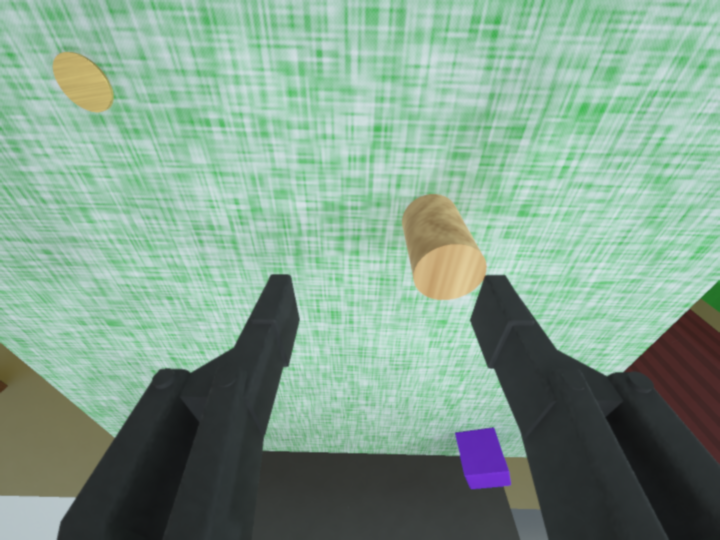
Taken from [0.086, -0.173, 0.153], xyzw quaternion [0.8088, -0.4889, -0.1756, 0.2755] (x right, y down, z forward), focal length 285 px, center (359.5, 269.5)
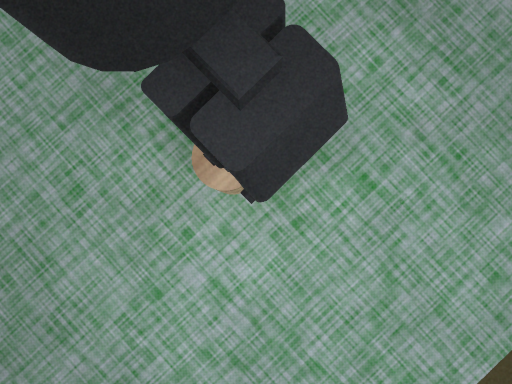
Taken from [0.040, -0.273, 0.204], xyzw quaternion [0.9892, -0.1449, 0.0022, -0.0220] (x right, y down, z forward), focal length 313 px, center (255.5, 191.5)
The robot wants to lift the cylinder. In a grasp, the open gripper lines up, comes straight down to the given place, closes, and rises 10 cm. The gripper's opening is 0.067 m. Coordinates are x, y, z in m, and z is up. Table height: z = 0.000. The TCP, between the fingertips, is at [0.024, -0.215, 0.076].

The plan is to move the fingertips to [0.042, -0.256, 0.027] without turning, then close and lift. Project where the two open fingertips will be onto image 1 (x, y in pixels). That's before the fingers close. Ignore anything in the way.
[401, 238] and [532, 238]

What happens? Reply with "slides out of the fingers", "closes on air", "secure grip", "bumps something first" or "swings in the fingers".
secure grip
